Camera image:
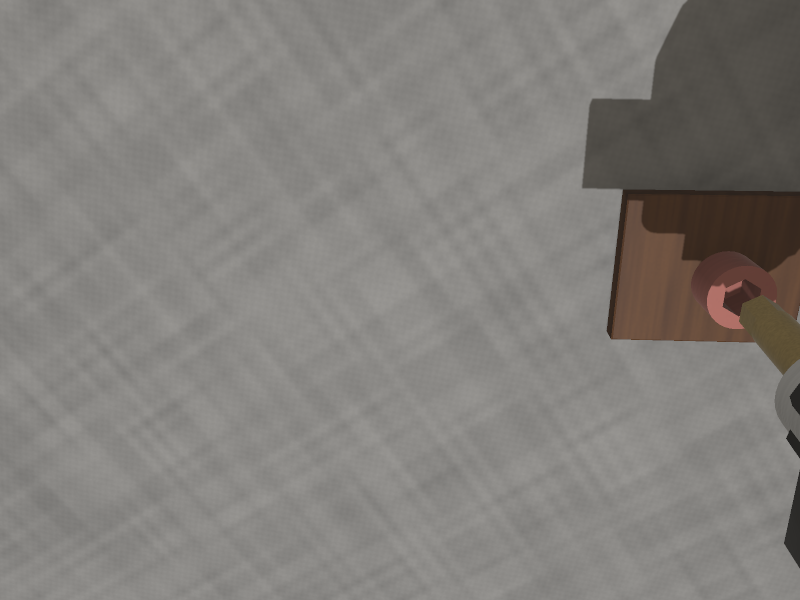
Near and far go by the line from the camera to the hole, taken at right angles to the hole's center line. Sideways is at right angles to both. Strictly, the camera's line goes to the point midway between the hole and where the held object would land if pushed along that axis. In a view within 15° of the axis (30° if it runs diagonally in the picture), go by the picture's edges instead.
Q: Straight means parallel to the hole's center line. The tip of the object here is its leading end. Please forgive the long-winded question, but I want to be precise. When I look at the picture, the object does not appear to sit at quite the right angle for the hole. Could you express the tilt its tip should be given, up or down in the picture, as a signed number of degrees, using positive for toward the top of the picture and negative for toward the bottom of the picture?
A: -3°
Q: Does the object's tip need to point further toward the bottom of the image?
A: Yes
